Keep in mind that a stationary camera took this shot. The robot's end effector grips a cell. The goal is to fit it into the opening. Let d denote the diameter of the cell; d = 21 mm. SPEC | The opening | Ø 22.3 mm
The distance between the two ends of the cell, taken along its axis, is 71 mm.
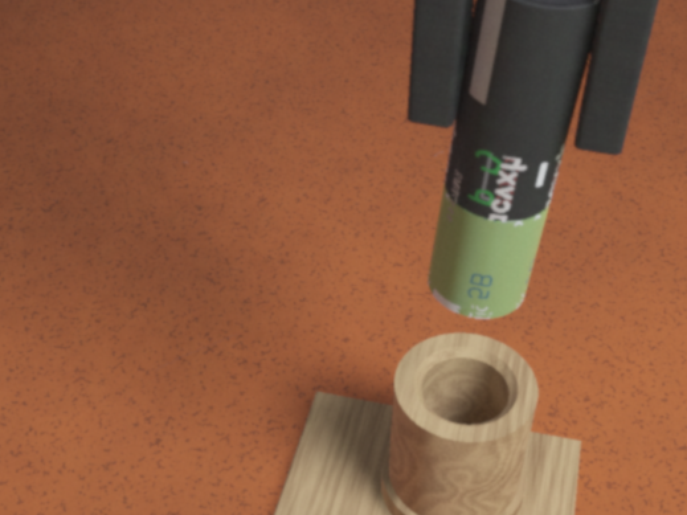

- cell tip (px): (476, 284)
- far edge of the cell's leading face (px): (480, 253)
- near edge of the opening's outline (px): (461, 418)
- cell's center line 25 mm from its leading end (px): (496, 192)
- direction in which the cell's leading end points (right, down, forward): [-0.09, 0.71, 0.70]
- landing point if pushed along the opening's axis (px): (458, 417)
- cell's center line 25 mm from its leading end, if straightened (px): (488, 191)

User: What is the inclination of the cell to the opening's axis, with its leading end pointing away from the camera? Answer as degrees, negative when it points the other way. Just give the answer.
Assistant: -0.7

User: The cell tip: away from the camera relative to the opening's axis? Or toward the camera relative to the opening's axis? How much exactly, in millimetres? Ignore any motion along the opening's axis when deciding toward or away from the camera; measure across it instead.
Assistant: 10.7 mm toward

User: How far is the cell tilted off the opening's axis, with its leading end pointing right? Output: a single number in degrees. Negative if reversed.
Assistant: -3.5

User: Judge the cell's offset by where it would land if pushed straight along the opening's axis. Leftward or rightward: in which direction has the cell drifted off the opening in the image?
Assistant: Leftward

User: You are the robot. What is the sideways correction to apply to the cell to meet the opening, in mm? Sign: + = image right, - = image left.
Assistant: +0.9 mm
